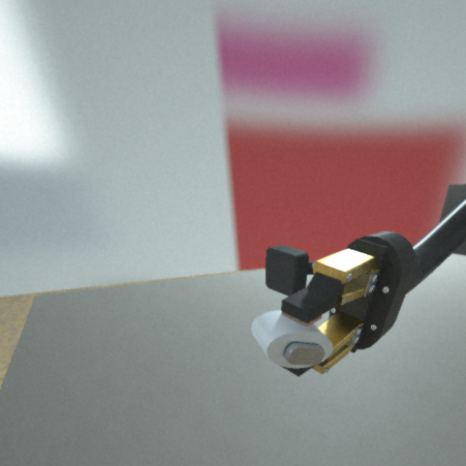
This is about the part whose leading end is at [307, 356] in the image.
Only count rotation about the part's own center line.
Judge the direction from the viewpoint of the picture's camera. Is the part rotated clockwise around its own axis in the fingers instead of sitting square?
Yes
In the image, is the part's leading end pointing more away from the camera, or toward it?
Toward
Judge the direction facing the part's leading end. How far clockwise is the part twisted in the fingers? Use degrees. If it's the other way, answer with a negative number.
16
